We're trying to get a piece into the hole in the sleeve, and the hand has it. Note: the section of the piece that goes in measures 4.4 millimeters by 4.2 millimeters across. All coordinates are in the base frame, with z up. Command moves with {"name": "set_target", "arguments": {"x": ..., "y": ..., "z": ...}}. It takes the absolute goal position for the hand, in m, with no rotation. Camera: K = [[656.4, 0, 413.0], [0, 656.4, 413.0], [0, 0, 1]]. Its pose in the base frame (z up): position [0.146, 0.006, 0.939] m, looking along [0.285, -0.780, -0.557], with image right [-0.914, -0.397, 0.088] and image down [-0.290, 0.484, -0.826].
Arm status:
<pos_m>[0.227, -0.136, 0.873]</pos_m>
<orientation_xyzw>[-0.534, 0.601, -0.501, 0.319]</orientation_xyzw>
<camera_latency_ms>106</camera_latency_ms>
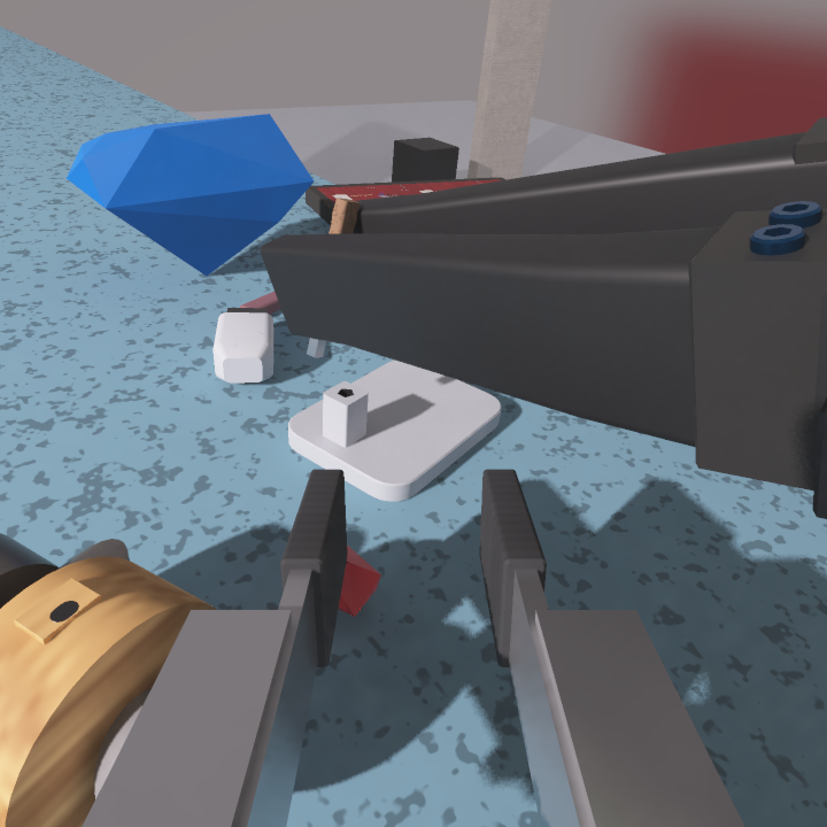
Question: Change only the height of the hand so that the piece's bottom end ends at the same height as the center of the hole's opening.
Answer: {"name": "set_target", "arguments": {"x": 0.227, "y": -0.136, "z": 0.861}}

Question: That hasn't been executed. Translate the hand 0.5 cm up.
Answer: {"name": "set_target", "arguments": {"x": 0.227, "y": -0.136, "z": 0.878}}
